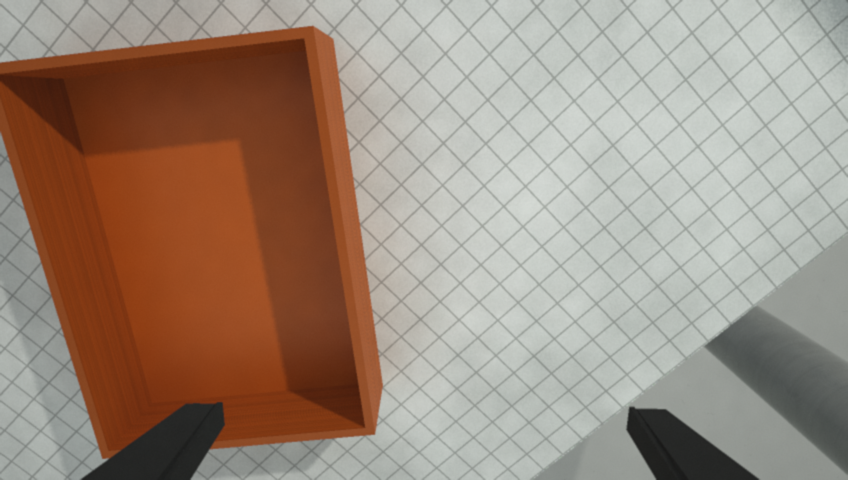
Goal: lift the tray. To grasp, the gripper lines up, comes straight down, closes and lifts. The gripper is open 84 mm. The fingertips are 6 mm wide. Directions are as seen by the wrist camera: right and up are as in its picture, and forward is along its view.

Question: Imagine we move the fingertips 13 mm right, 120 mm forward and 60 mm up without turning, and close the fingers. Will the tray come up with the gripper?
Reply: No.

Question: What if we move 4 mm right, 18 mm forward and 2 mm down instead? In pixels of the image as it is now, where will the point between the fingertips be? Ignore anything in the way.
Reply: [440, 396]

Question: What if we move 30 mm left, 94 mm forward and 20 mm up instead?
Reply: [347, 283]

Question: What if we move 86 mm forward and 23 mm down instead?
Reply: [424, 398]

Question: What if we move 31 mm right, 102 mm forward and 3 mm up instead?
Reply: [501, 321]
